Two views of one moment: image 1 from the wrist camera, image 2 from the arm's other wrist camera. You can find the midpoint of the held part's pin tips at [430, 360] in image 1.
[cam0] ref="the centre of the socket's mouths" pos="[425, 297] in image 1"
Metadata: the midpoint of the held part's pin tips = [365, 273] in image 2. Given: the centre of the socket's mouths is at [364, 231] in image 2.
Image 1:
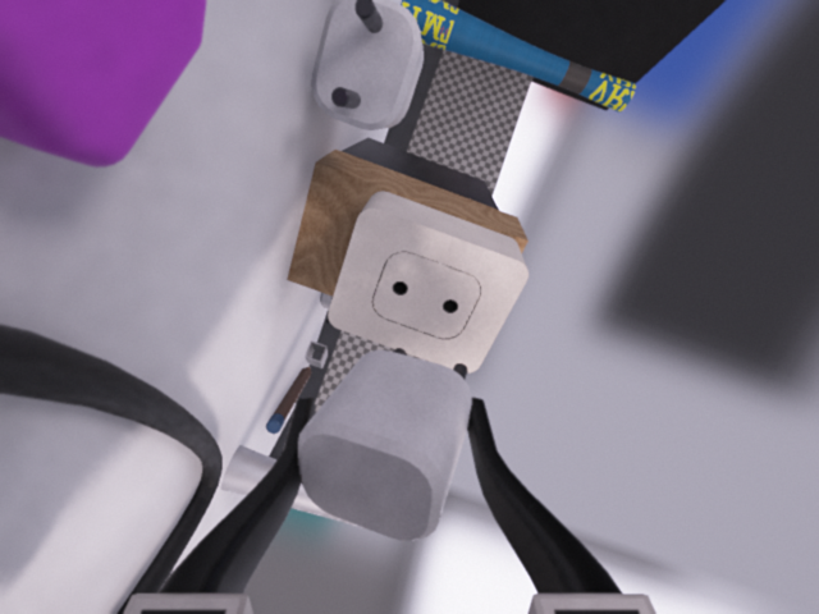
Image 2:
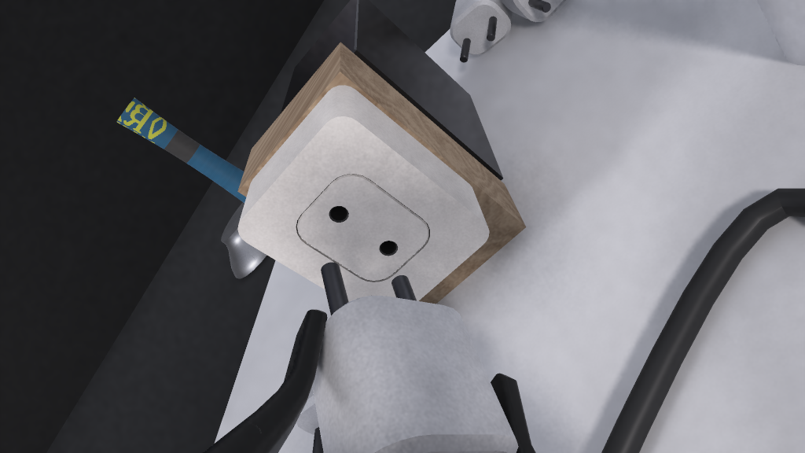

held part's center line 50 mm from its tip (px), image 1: [365, 483]
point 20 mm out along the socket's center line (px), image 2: [366, 274]
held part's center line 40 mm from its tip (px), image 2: [412, 425]
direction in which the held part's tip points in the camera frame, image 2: [-0.28, -0.64, 0.71]
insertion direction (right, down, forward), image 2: [-0.10, -0.55, 0.83]
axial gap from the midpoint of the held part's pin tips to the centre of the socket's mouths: 28.8 mm
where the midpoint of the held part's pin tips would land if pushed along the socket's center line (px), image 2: [362, 210]
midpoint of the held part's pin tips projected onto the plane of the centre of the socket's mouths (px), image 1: [433, 314]

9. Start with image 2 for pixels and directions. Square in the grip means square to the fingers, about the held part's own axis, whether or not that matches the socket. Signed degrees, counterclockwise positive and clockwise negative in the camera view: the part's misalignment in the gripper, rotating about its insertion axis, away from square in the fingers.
-4°

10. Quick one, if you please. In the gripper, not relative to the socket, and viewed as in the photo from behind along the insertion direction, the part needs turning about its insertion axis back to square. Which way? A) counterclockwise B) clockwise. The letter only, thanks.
A

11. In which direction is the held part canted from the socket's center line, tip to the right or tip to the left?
left

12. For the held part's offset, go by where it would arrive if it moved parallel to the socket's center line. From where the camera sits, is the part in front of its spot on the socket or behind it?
in front

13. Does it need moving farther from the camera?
Yes.

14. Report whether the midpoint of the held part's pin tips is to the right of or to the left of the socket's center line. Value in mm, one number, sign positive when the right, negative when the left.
-0.2

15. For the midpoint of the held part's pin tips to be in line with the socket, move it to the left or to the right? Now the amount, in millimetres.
right, 0.2 mm

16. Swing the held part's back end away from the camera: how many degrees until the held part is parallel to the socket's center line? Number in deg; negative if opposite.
-8

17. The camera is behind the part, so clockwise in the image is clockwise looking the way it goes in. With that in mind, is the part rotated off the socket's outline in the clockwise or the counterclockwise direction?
It's rotated off in the counterclockwise direction.

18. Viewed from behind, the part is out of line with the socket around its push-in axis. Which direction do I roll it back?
Clockwise

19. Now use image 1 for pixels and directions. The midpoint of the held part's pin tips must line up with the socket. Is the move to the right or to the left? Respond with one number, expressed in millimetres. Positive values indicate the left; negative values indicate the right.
3.6

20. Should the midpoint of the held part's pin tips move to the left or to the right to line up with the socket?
left
